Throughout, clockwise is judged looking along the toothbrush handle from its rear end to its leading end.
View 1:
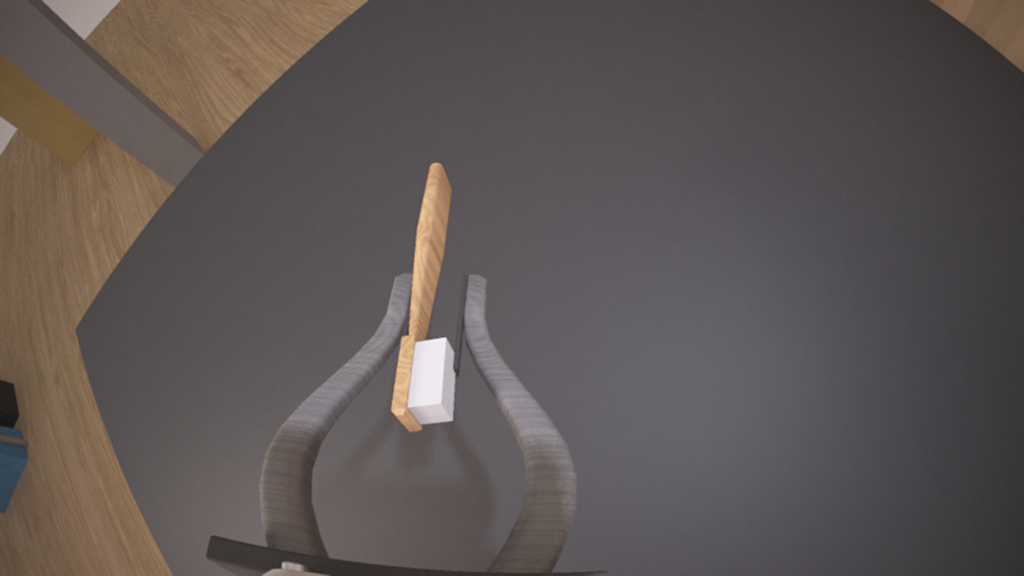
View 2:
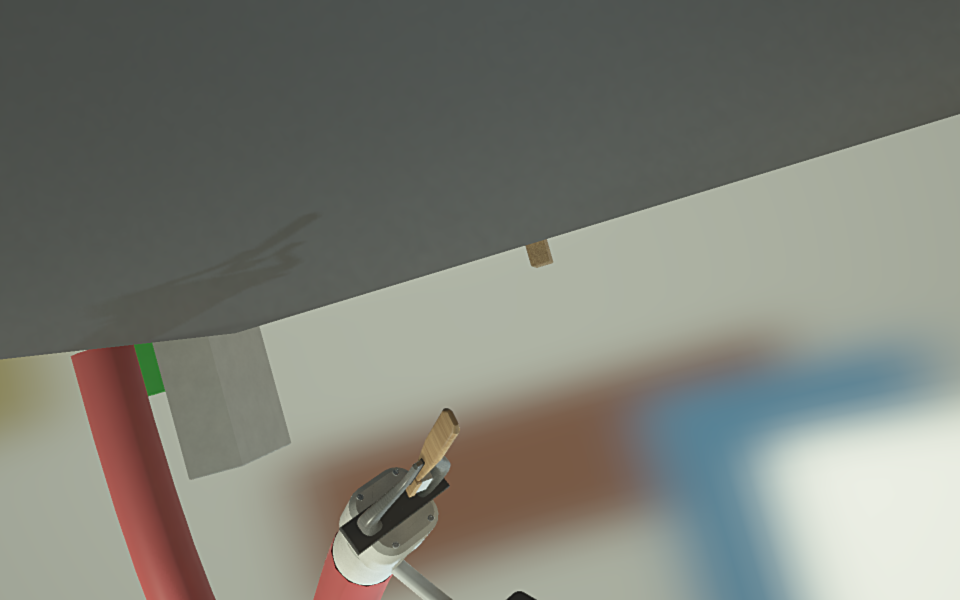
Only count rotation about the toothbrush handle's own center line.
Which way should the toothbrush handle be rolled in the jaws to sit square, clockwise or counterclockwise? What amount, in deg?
Clockwise, 15 degrees
